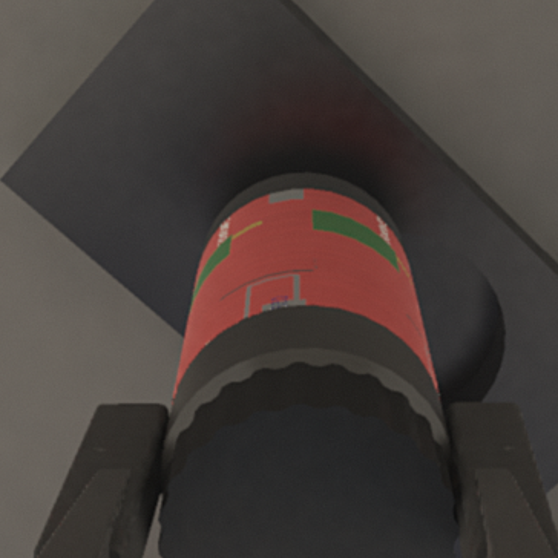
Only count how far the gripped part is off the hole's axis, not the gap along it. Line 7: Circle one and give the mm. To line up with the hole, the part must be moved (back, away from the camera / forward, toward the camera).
Back, away from the camera, 17.5 mm
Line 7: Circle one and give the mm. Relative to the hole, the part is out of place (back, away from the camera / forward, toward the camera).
Forward, toward the camera, 17.5 mm
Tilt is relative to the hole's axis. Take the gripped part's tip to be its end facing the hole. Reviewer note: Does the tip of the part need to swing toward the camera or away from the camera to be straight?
The tip needs to swing 2° away from the camera.
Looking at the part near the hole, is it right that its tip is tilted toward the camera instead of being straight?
Yes
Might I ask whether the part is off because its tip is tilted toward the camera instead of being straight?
Yes
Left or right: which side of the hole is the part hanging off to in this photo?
left
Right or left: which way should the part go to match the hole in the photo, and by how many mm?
Right, 17.1 mm
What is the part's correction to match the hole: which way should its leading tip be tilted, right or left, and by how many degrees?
Right, 2 degrees
